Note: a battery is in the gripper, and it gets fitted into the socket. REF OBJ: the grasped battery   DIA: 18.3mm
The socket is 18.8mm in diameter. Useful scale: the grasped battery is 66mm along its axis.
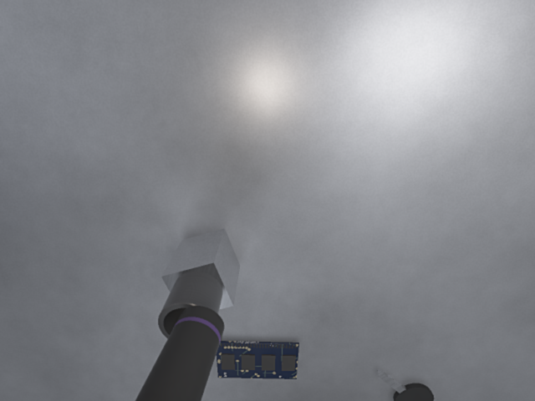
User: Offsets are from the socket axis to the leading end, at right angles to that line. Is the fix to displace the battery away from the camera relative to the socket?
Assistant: Yes
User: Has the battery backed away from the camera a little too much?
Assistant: No
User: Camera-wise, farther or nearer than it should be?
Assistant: Nearer
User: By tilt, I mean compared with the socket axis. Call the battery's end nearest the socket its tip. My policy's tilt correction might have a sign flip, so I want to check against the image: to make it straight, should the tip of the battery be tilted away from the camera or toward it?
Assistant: The tip should be tilted away from the camera.
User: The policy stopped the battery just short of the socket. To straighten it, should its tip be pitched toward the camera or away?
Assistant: Its tip should be pitched away from the camera.
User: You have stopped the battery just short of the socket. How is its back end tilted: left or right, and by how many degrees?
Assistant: Left, 6°
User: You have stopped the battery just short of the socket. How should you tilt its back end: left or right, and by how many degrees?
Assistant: Right, 6°
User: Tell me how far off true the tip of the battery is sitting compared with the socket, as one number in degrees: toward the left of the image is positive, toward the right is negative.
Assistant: -6°
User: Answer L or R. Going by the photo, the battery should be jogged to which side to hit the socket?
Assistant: L
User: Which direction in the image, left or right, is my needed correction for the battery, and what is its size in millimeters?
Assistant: Left, 5.8 mm
